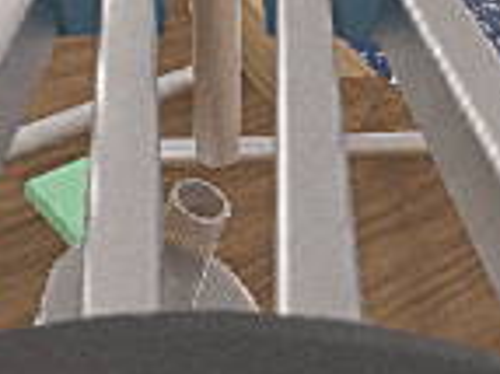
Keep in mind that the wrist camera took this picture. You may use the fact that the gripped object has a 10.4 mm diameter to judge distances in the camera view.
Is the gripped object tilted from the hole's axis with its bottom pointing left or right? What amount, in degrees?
right, 15°
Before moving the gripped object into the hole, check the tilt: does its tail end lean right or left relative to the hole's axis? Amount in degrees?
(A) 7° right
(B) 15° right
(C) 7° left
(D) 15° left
D
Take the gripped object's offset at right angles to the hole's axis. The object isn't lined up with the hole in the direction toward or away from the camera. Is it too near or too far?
Too far
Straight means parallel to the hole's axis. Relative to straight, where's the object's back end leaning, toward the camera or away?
It's leaning toward the camera.
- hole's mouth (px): (200, 199)
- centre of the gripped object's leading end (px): (217, 150)
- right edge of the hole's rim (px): (223, 209)
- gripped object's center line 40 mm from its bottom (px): (215, 9)
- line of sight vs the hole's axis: 52°
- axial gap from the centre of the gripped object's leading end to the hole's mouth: 13 mm
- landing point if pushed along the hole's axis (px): (201, 193)
